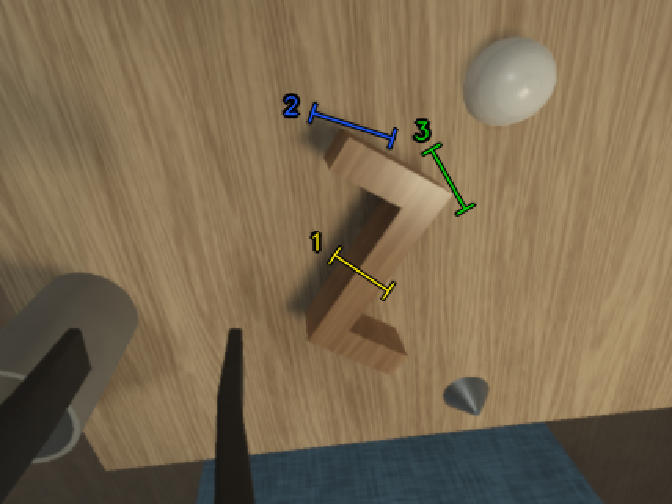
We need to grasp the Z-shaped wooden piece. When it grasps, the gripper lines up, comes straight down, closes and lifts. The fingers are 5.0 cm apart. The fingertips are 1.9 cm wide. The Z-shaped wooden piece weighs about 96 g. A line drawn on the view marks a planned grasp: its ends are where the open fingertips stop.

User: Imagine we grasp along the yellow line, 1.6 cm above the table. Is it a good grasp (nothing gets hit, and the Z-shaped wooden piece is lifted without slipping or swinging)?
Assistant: Yes.
